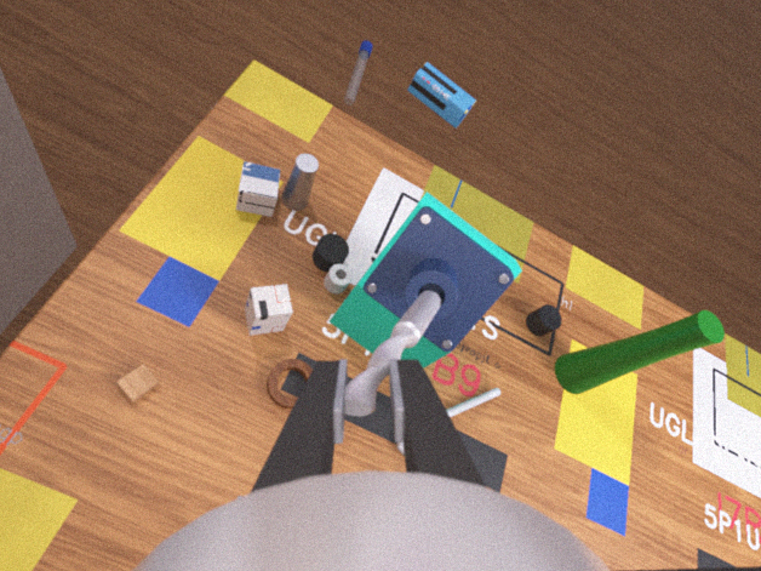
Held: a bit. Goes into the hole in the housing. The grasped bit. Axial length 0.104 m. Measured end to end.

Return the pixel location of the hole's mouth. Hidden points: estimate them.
[430, 296]

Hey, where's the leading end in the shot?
[429, 300]

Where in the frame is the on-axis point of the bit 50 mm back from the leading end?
[403, 338]

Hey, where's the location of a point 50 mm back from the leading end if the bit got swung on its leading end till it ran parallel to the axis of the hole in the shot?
[423, 339]

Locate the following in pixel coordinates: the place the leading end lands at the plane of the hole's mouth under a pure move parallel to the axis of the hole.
[430, 294]

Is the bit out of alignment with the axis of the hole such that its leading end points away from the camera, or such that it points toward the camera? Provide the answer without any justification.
toward

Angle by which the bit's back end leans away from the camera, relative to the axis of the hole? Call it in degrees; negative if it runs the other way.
+2

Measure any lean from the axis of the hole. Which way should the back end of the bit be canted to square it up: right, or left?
It should be canted right.

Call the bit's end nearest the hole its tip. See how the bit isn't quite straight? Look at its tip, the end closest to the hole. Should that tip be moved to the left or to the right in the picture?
Left

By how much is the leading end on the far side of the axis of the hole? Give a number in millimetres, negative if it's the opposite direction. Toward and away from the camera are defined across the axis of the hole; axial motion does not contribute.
-0.9
